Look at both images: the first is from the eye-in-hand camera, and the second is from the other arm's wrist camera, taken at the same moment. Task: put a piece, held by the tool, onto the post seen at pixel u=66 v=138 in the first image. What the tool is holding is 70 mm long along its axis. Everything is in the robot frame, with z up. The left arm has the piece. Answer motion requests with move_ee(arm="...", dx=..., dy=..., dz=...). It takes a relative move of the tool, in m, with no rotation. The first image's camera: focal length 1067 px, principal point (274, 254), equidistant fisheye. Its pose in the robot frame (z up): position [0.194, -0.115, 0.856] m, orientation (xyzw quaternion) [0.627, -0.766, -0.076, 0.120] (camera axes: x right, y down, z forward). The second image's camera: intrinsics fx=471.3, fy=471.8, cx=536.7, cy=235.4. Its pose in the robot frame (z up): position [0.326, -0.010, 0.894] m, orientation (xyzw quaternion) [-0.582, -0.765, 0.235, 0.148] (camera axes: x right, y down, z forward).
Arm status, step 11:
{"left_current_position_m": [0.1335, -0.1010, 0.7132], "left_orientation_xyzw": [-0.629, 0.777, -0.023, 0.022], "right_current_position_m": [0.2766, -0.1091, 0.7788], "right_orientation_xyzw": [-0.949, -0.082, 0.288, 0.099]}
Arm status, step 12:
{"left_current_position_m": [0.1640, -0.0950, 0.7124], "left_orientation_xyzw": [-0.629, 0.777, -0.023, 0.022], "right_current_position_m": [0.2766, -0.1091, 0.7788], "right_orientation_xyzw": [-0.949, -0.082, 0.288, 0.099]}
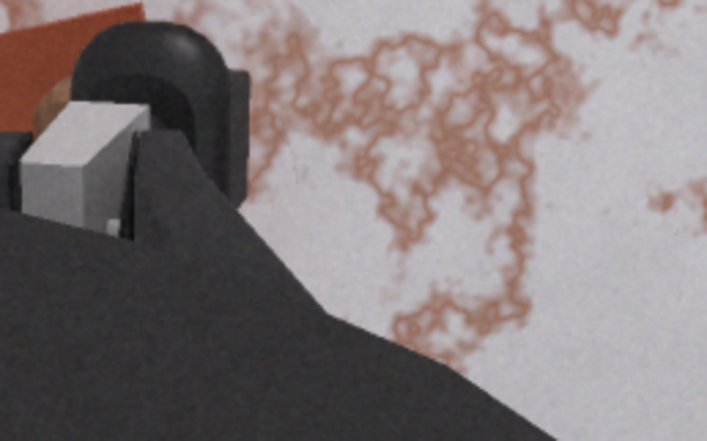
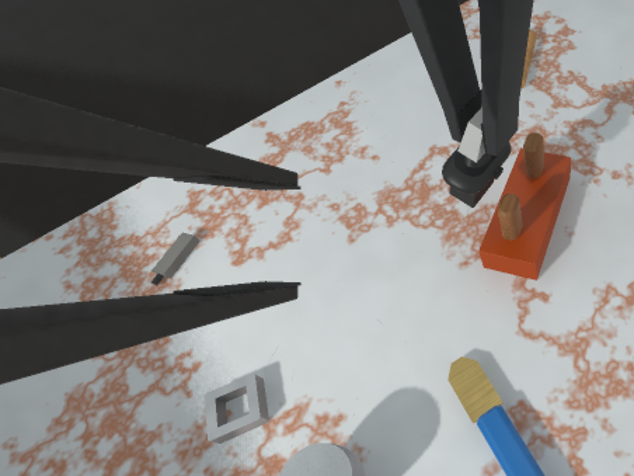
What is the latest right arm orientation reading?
[-0.949, -0.082, 0.288, 0.099]
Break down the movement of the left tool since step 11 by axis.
[0.0305, 0.0060, -0.0008]
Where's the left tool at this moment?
[0.1640, -0.0950, 0.7124]
